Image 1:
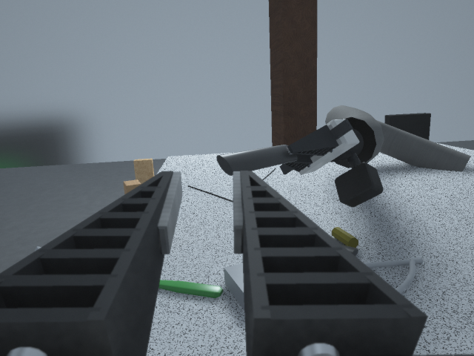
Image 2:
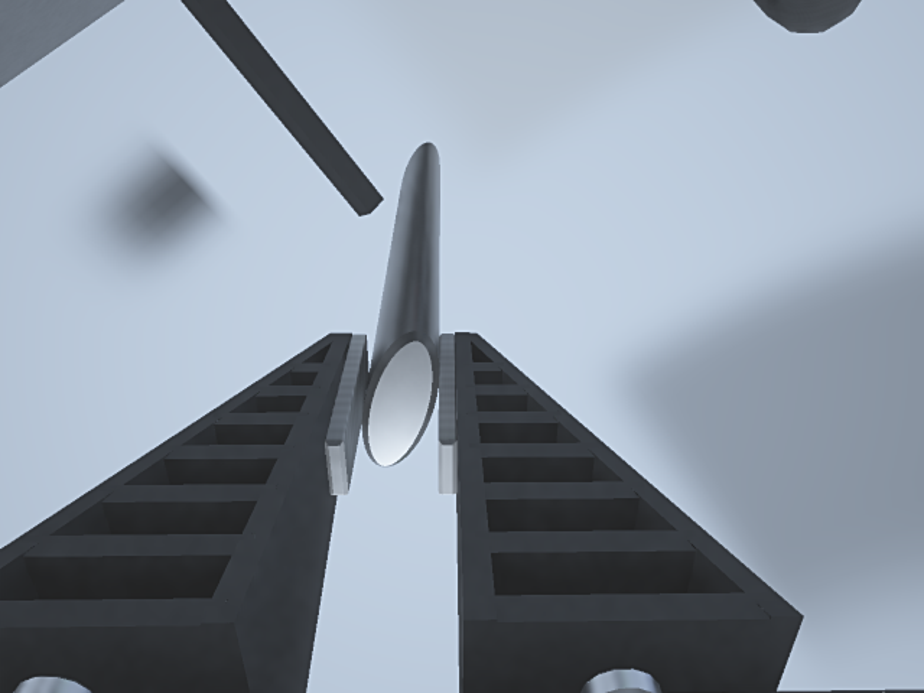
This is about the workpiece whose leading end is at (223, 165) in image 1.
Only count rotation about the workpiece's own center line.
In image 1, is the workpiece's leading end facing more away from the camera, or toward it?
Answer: Toward
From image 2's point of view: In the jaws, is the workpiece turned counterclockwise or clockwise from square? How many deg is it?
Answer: 15.1° clockwise
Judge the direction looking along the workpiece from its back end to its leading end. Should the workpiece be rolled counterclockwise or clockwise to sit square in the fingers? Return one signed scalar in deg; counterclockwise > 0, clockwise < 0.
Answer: 15.1
